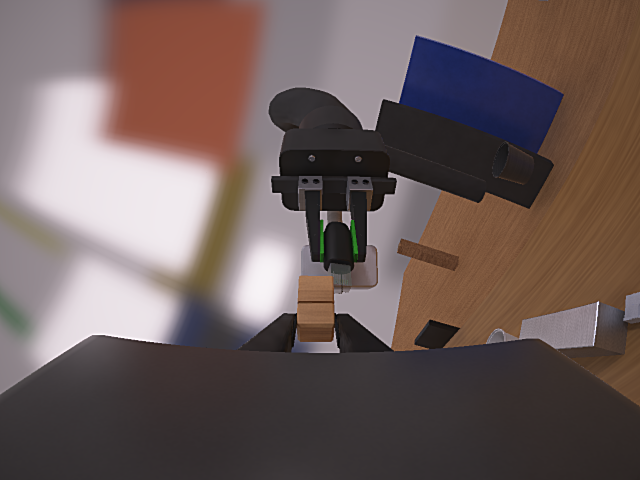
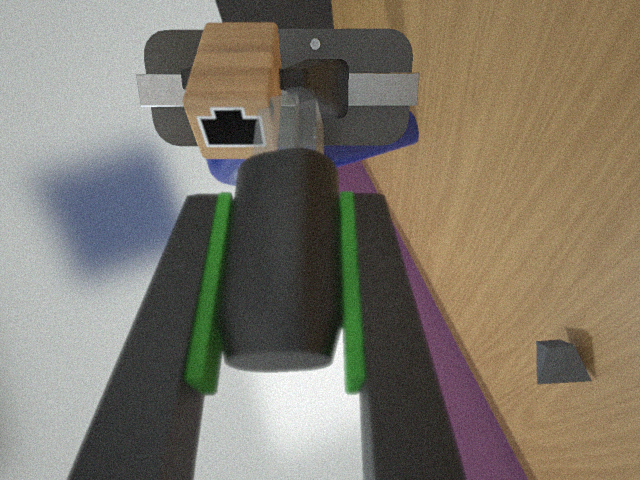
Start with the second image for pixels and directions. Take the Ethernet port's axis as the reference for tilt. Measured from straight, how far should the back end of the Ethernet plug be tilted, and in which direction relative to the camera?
2°, toward the camera

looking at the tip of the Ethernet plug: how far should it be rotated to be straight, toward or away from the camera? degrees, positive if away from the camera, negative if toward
+2°

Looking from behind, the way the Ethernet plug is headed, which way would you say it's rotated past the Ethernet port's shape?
Counterclockwise.

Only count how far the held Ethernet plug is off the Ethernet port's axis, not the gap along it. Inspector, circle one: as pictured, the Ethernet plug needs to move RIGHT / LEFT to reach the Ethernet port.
Left

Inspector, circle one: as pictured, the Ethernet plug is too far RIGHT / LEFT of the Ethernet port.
Right

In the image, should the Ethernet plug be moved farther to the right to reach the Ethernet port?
No

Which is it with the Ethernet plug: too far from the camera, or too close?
Too close to the camera, 9.5 mm.

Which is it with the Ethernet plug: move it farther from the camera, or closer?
Move it farther from the camera, 9.5 mm.
